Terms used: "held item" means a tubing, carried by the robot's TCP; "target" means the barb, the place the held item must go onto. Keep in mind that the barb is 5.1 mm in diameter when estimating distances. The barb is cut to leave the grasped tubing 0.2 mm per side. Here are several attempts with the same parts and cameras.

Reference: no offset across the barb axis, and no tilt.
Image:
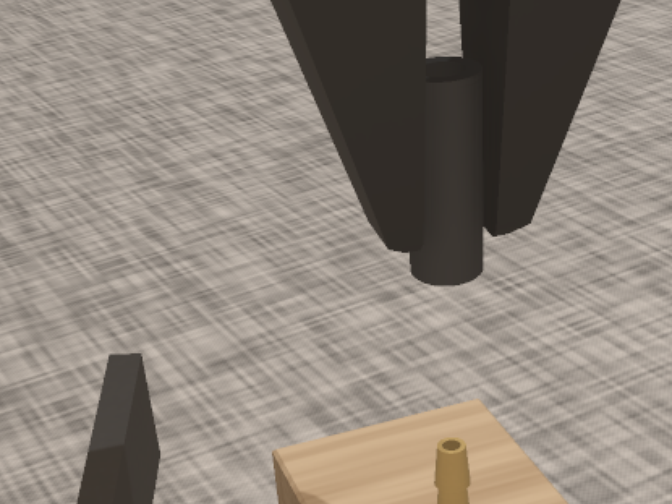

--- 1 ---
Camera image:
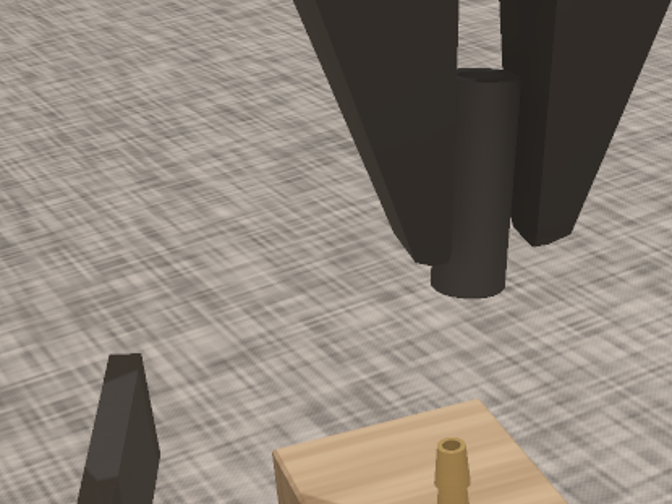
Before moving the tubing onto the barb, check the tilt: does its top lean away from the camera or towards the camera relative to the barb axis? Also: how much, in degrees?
away, 8.1°

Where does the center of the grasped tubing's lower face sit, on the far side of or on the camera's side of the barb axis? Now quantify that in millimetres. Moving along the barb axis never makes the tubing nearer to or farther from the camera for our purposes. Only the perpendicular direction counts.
camera's side, 4 mm

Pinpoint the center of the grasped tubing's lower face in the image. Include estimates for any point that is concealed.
[467, 287]

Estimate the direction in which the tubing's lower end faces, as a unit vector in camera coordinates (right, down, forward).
[-0.01, 0.89, 0.46]

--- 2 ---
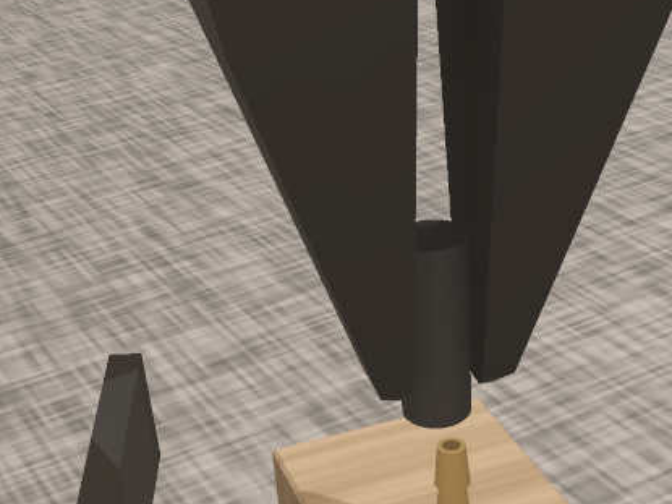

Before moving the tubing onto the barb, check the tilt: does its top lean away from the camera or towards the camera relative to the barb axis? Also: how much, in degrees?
0.0°

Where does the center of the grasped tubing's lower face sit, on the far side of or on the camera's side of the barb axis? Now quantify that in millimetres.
camera's side, 2 mm

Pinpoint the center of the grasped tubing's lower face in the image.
[436, 410]

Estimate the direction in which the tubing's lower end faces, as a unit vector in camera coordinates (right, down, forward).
[0.08, 0.82, 0.57]

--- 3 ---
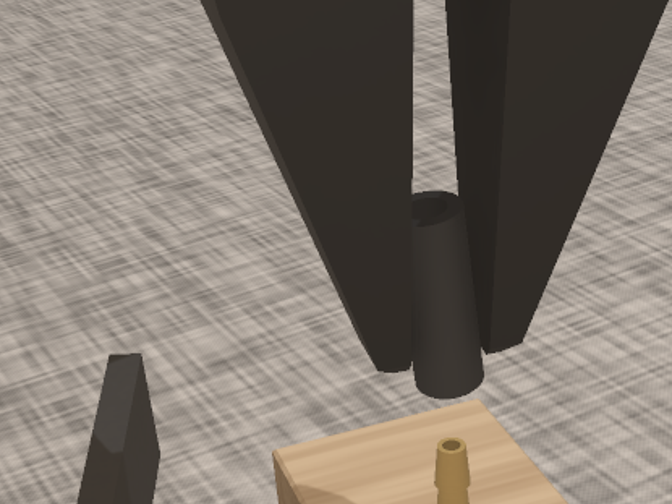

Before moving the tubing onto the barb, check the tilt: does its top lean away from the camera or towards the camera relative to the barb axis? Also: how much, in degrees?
towards, 3.4°

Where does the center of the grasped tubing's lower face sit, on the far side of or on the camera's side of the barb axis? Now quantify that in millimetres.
0 mm

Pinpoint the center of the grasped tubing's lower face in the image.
[449, 380]

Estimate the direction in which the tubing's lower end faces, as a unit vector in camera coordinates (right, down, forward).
[0.17, 0.78, 0.61]

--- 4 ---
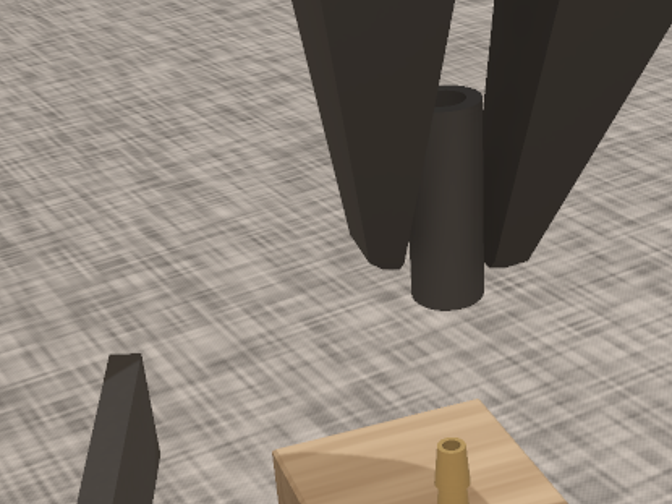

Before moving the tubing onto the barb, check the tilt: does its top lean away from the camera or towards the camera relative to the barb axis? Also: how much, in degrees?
towards, 0.1°

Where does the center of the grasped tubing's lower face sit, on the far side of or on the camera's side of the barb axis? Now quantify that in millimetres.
0 mm

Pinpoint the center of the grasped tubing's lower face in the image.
[447, 294]

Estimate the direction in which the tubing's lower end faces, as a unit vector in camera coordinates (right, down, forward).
[0.08, 0.82, 0.57]

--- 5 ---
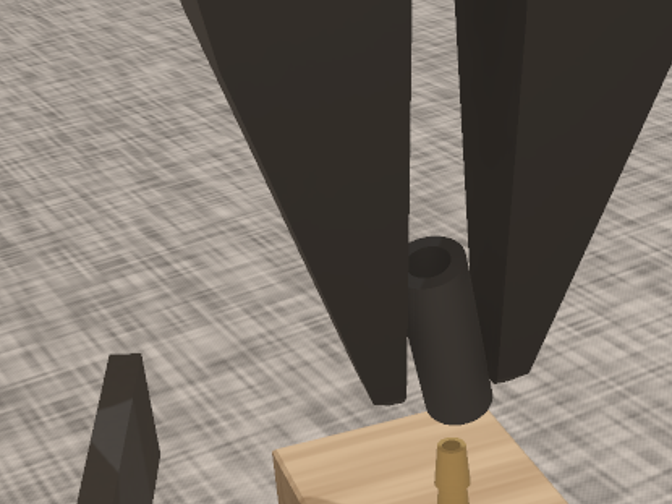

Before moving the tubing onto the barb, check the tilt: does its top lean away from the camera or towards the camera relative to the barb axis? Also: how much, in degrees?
towards, 16.3°

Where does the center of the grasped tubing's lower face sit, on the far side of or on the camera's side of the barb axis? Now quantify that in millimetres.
far side, 1 mm

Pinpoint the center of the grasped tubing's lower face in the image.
[459, 400]

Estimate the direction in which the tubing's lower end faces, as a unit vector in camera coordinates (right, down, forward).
[0.22, 0.61, 0.76]

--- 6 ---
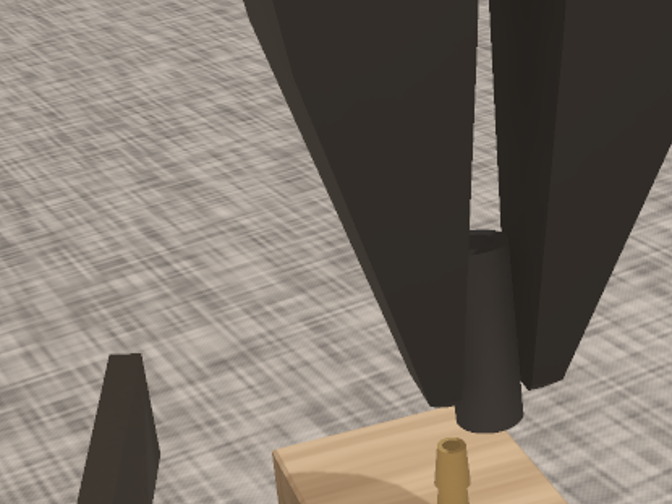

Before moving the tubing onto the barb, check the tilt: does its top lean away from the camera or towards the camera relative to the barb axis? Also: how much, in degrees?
away, 5.4°

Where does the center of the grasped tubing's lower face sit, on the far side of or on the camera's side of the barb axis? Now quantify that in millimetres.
far side, 1 mm

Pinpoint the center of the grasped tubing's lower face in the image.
[489, 418]

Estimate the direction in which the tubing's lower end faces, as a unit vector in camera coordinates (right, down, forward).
[0.15, 0.86, 0.48]

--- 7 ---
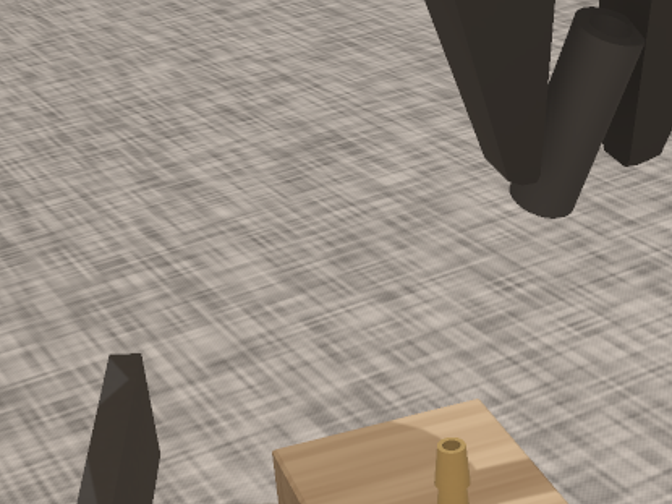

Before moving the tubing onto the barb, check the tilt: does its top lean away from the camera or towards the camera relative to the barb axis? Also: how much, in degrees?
towards, 9.5°

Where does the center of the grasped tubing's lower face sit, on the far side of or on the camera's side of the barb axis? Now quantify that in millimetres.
far side, 18 mm

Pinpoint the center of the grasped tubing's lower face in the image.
[540, 199]

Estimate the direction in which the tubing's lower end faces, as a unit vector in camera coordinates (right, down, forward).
[-0.22, 0.68, 0.70]
